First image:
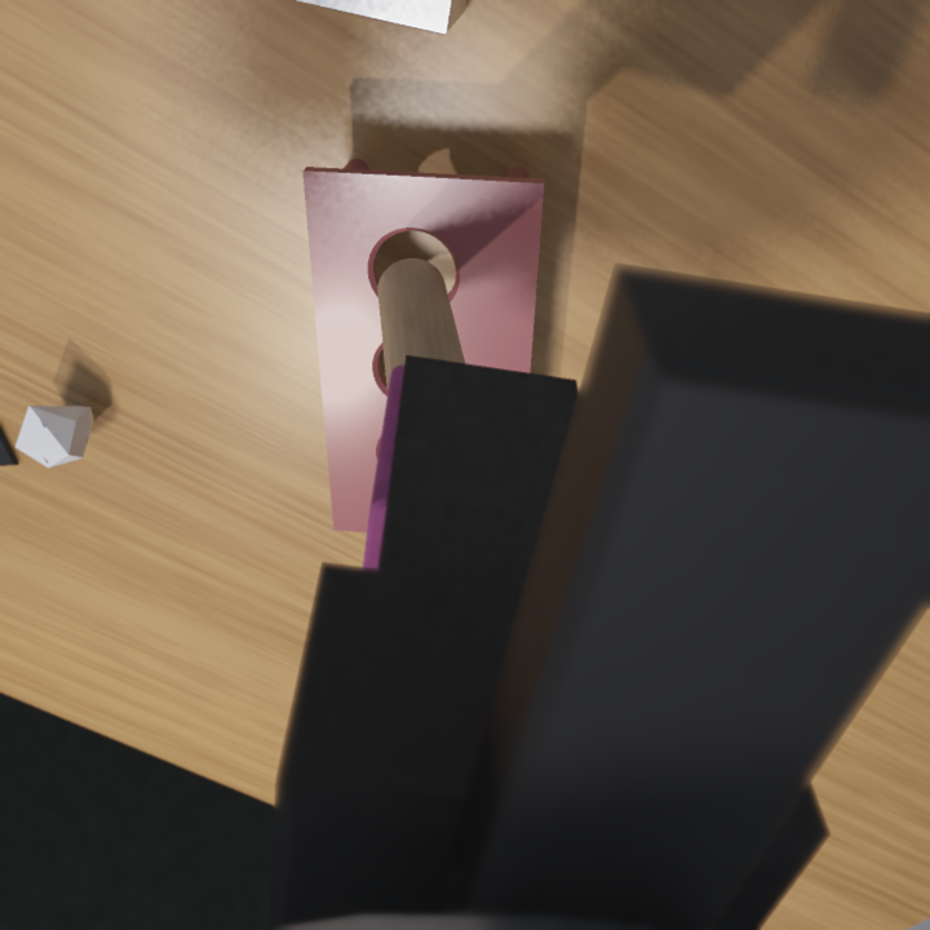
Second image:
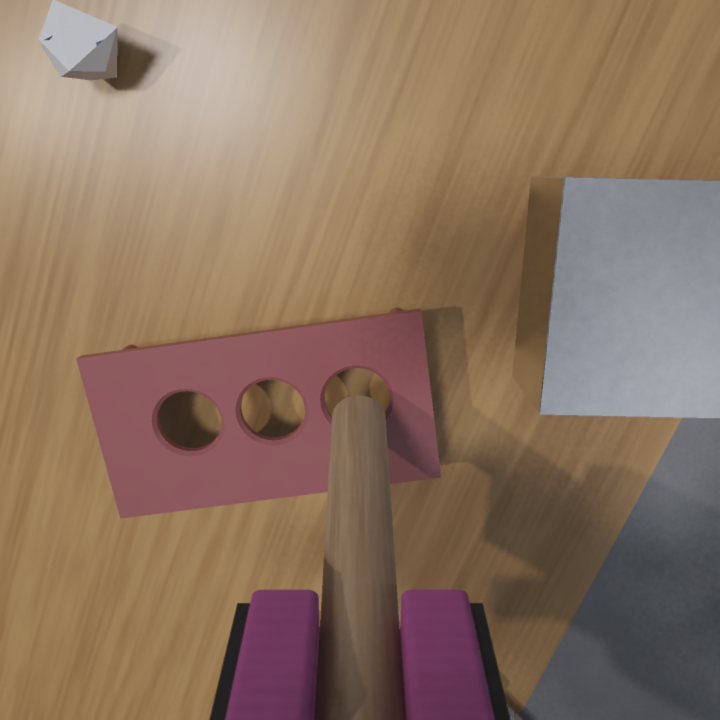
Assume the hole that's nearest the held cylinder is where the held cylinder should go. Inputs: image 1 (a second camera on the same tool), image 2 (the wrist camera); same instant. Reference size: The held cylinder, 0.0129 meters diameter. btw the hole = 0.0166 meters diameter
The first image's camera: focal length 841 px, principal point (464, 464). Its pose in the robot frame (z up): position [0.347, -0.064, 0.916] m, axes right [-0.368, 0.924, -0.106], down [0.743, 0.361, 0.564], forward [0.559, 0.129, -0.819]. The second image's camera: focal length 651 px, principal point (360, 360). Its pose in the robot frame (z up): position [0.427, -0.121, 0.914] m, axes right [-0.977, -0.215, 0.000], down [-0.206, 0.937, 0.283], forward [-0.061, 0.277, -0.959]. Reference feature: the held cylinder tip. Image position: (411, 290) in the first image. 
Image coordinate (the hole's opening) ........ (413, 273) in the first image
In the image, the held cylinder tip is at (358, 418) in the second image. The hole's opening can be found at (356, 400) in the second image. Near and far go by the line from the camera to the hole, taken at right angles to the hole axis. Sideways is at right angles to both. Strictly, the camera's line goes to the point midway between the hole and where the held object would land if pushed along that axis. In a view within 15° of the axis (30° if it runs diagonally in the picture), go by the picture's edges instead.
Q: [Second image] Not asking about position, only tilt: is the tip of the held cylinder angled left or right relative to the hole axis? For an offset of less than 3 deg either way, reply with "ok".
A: ok
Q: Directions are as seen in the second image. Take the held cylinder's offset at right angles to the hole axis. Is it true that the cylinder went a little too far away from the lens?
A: Yes
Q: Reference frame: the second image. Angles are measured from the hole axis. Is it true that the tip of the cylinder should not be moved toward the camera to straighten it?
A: Yes
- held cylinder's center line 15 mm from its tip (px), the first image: (418, 327)
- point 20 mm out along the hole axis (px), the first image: (396, 315)
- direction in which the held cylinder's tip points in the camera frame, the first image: [-0.12, -0.59, 0.80]
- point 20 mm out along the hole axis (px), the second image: (356, 431)
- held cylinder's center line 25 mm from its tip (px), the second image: (359, 487)
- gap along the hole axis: 9 mm
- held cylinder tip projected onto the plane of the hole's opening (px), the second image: (358, 404)
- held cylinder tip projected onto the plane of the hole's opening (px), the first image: (419, 272)
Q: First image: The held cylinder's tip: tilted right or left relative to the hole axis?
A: left
